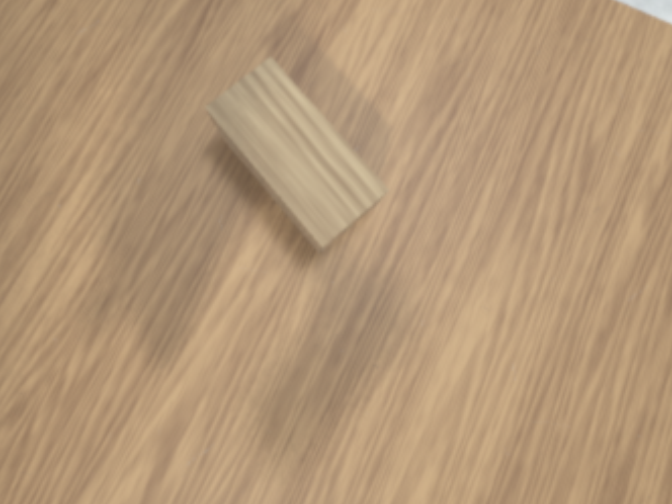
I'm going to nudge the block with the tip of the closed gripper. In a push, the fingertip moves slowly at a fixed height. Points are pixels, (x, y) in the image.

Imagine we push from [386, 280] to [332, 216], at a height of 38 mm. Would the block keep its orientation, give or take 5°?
Yes.
